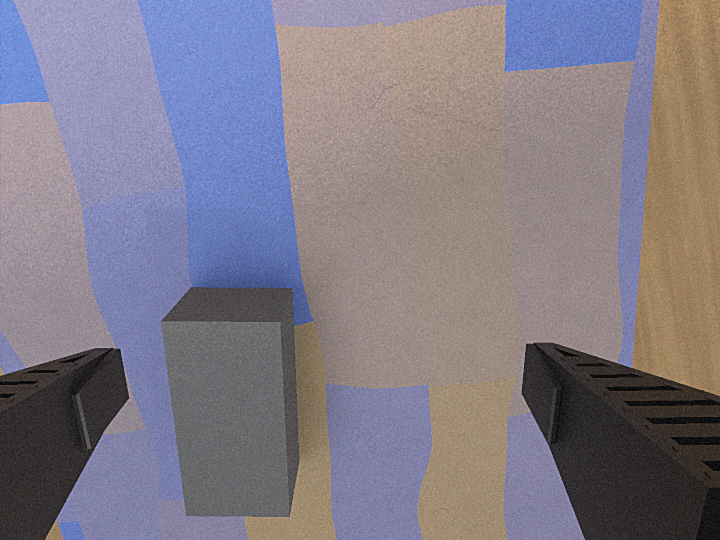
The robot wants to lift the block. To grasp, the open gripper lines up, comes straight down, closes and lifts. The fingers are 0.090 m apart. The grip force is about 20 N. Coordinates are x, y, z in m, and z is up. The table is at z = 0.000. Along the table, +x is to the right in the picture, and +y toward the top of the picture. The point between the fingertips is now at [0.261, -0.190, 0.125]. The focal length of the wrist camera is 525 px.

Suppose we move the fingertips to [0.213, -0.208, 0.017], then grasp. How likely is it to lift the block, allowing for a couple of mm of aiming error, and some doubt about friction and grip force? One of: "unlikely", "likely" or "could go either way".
could go either way
